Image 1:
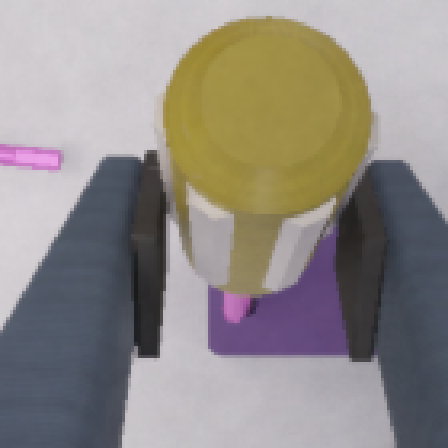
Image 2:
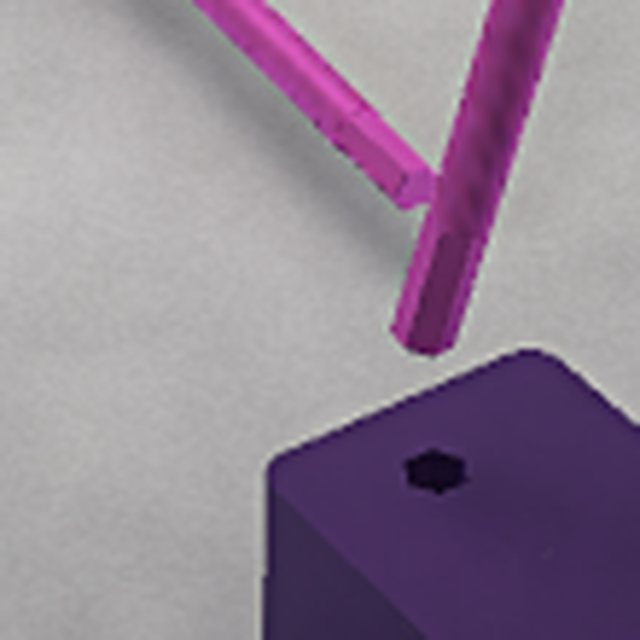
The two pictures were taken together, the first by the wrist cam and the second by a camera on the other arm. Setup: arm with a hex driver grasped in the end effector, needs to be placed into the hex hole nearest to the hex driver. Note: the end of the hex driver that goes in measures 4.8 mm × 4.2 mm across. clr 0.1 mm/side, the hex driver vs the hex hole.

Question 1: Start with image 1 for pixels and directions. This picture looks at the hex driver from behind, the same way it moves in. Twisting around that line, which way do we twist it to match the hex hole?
Clockwise.
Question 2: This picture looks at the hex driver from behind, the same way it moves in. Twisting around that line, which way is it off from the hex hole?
Counterclockwise.
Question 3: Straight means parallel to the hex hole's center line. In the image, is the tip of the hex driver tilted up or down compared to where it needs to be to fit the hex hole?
down
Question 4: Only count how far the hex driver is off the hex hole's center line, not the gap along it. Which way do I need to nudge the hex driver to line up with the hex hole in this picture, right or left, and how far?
Right, 2.6 mm
